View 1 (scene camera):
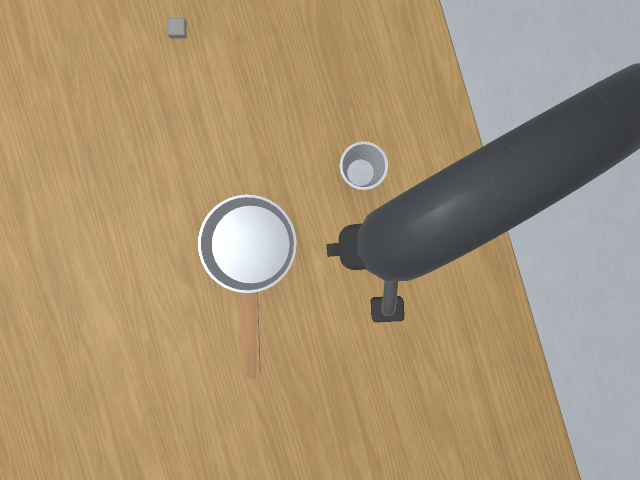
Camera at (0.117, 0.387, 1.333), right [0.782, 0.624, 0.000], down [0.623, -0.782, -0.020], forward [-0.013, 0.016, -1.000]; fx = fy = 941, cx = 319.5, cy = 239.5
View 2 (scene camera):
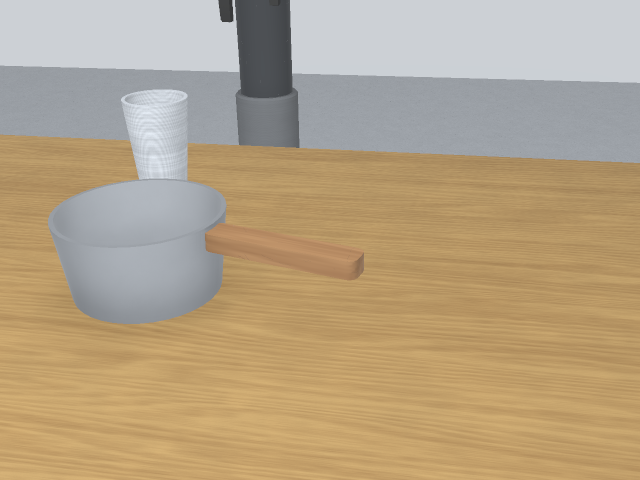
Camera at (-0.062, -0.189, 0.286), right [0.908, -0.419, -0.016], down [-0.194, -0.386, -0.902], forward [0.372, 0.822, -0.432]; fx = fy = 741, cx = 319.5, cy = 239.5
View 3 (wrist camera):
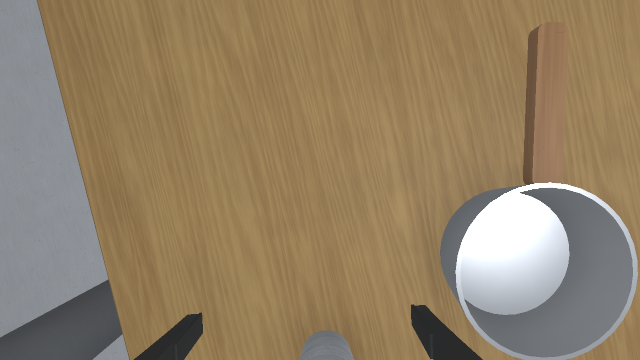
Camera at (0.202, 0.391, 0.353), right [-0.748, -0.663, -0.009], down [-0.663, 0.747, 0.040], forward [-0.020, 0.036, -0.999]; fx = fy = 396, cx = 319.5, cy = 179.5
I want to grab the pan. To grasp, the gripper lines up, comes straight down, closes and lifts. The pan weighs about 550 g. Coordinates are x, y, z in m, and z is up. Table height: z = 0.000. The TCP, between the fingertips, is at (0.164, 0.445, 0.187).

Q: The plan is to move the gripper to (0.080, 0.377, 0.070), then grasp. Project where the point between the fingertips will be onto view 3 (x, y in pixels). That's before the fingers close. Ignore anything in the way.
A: (463, 262)

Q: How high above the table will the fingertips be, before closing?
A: 0.070 m

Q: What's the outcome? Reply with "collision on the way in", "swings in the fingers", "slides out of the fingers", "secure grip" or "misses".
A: misses

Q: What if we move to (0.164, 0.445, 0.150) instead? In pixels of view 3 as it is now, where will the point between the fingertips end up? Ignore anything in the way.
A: (309, 291)

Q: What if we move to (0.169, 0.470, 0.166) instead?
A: (265, 334)

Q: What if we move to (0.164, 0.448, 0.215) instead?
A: (296, 356)

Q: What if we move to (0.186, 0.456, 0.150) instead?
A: (263, 279)

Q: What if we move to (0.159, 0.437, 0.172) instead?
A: (326, 300)

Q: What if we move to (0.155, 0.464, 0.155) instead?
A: (297, 333)

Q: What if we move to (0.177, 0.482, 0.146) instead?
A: (245, 324)
